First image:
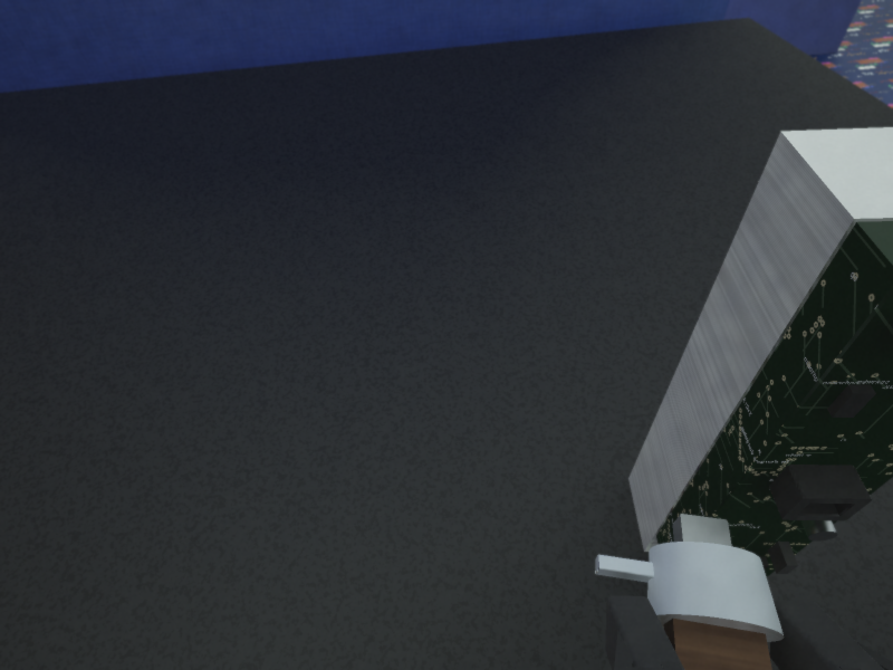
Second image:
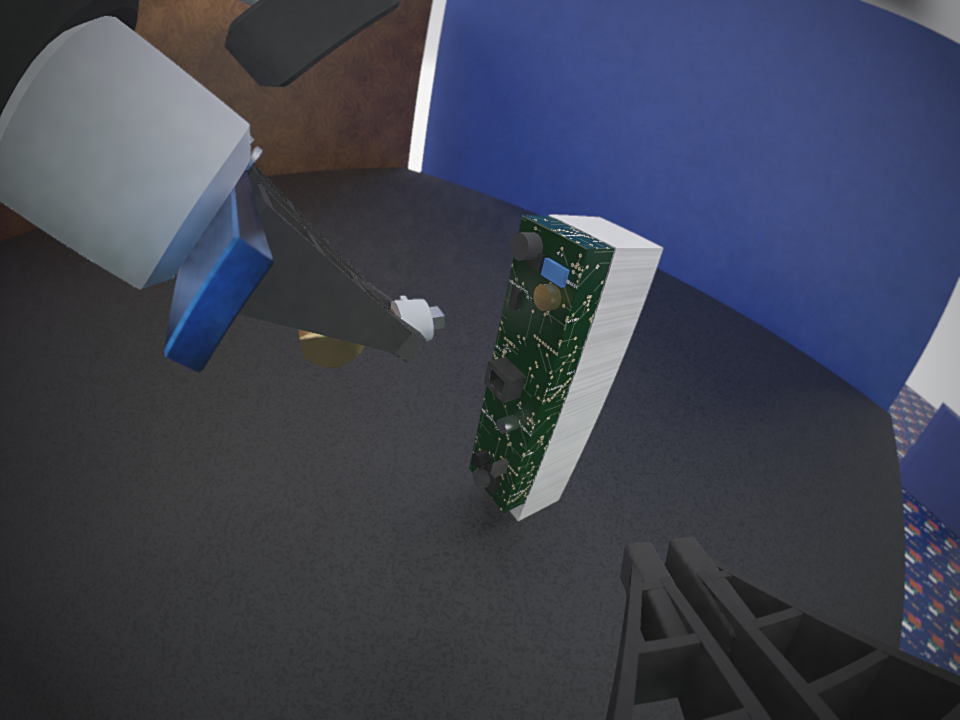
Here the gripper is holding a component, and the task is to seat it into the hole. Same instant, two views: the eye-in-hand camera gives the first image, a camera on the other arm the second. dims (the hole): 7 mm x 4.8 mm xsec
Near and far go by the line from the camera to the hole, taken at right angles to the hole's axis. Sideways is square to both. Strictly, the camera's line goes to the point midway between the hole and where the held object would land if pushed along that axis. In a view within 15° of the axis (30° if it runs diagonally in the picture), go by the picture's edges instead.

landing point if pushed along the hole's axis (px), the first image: [687, 482]
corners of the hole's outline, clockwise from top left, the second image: [491, 369], [504, 382], [501, 394], [488, 381]
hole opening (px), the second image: [496, 381]
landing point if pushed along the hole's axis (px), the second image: [457, 314]
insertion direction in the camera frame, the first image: [0.04, -0.74, 0.67]
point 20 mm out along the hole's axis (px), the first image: [886, 640]
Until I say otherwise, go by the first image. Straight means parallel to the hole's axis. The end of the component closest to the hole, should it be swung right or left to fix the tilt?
It should be swung left.
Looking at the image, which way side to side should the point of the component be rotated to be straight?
Left
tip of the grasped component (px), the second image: [440, 317]
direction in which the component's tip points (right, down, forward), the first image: [0.17, -0.79, 0.60]
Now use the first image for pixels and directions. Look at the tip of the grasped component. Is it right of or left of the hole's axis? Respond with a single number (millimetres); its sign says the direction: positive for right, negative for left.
-18.3
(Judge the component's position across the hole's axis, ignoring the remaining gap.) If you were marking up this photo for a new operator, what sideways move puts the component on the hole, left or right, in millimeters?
Right, 18.3 mm
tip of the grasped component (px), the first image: [699, 521]
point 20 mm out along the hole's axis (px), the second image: [438, 397]
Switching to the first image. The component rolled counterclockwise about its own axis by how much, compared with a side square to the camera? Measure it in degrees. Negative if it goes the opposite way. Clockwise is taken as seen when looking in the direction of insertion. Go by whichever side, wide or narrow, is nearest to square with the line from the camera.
-18
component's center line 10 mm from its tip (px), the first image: [707, 590]
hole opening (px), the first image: [825, 509]
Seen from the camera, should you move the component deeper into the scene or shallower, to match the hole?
Deeper
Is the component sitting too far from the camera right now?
No
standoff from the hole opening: 6.4 mm
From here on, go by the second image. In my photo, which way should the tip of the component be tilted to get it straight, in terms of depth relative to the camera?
Away from the camera
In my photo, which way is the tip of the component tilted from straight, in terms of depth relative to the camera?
Toward the camera
